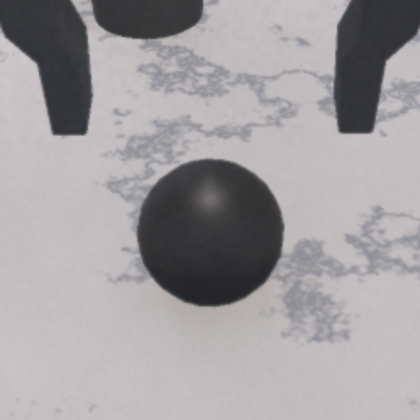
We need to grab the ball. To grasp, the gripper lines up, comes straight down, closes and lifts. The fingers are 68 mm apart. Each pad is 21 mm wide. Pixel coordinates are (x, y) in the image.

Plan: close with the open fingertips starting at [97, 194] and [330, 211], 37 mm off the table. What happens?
It slips out of the fingers as they lift.
